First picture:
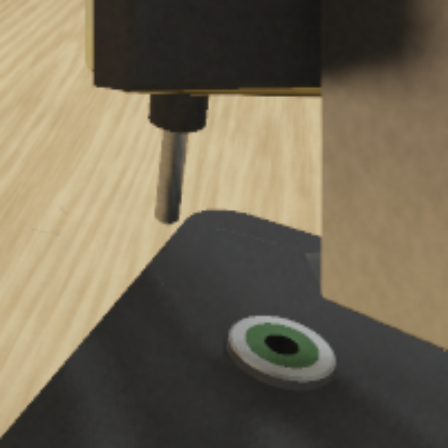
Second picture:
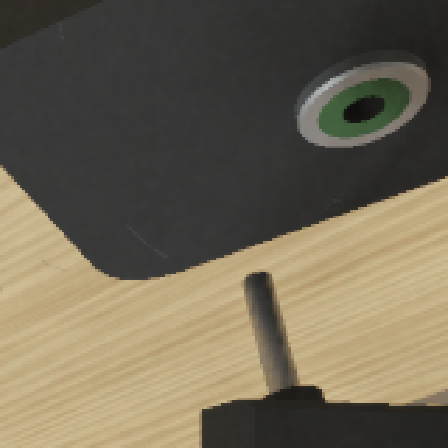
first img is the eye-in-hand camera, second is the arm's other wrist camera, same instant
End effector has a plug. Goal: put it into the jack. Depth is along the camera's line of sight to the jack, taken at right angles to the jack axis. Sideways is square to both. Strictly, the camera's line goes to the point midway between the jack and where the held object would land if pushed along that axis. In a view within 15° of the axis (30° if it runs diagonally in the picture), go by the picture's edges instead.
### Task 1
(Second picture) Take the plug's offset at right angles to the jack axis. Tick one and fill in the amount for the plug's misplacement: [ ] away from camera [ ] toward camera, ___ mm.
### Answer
Away from camera, 25.6 mm
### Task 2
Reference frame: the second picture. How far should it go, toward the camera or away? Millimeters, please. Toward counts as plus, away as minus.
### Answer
+25.6 mm
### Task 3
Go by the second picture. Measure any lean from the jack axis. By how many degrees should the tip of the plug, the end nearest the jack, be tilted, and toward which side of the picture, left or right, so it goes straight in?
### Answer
2° to the right
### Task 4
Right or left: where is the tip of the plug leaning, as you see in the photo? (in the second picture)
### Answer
left
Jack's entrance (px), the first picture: (281, 344)
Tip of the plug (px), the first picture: (166, 220)
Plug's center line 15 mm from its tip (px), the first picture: (175, 137)
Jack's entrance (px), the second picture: (363, 109)
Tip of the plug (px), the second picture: (255, 276)
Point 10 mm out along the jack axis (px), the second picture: (383, 189)
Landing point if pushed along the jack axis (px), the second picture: (252, 261)
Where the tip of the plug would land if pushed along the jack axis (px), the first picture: (164, 232)
